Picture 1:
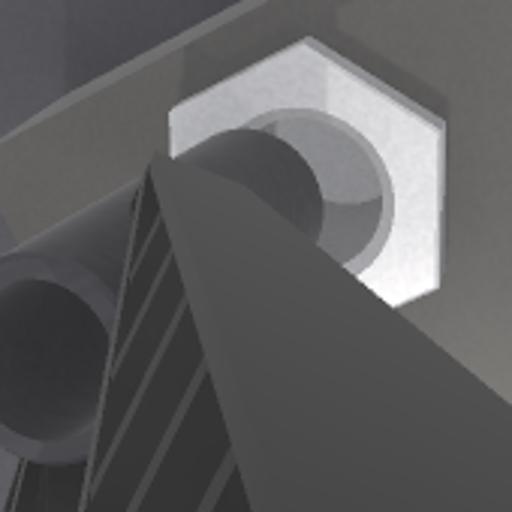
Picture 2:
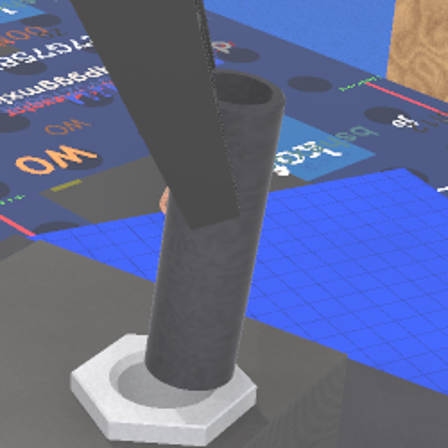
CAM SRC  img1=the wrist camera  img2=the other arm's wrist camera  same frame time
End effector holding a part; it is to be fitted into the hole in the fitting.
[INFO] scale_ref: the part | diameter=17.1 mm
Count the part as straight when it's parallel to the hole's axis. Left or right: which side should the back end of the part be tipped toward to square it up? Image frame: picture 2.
Left
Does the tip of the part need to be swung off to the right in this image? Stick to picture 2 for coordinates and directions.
Yes.
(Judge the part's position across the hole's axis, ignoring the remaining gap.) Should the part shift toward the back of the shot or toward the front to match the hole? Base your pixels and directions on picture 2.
Toward the front
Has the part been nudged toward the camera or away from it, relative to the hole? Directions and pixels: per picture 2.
Away from it
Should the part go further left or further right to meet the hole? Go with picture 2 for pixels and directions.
left
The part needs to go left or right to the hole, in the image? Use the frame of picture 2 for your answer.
Left
